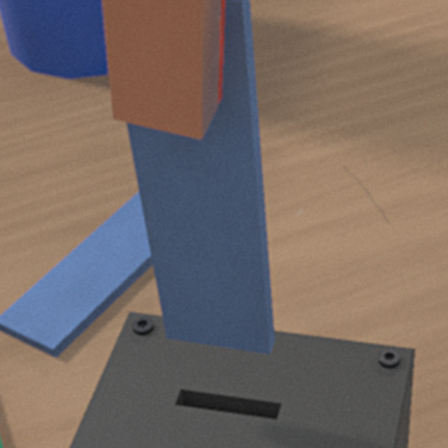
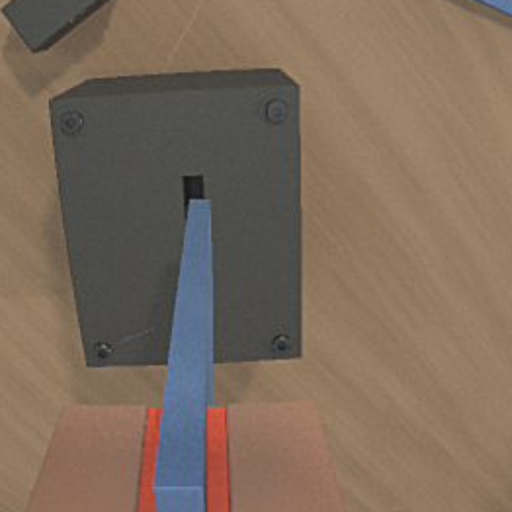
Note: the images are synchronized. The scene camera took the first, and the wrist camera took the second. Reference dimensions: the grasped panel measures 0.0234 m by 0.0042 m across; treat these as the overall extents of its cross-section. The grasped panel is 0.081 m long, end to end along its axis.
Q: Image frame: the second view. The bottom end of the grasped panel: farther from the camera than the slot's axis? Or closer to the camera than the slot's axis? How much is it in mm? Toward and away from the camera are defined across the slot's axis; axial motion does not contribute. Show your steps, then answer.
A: The second view: tip at (201, 252), slot at (195, 224)
The first view: tip at (220, 340), slot at (228, 404)
Let g be the gap along the axis, d the offset away from the second view's camera, and s the offset to the right in the second view
s ≈ 1.8 mm
In the second view it looks 5.7 mm out along the axis: 0.34 g + 0.94 d - 0.02 s = 5.7
In the first view it looks 14.0 mm out along the axis: 0.65 g - 0.35 d + 0.67 s = 14.0
Solving: g = 19.2 mm, d = -0.9 mm
=> closer, 0.9 mm
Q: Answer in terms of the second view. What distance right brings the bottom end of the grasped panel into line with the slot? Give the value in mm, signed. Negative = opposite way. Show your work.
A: Tip at (201, 252), slot at (195, 224)
Gap along the axis ≈ 19.1 mm
Pushed straight in, it lands at (203, 222)
Its miss has a component of 7.7 px right
Scale that way ≈ 4.17 px/mm
Offset = 7.7 / 4.17 = 1.8 mm
=> -1.8
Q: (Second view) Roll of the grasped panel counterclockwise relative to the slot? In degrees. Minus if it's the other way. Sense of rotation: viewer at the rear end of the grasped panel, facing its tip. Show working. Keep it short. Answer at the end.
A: Across its tip, its midline runs from (192, 252) to (211, 252)
Matched to the slot, that would run from (192, 252) to (211, 251)
So it's rolled about 2° clockwise
=> -2
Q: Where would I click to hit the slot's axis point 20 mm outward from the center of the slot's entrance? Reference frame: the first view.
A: (220, 344)
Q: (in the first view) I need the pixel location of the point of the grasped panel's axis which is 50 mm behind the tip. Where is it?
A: (195, 148)
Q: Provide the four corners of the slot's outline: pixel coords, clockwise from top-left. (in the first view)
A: (180, 388), (281, 403), (277, 419), (174, 405)
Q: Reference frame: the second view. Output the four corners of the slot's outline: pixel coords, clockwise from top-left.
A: (181, 176), (203, 175), (209, 270), (189, 271)
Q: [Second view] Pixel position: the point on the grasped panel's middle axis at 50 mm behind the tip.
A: (194, 391)
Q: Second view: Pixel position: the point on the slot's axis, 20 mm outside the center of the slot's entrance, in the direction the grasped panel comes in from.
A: (192, 256)
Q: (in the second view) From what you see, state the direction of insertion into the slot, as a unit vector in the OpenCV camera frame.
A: [-0.04, -0.32, 0.95]
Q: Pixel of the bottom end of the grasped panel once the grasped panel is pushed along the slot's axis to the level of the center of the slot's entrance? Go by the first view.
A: (228, 397)
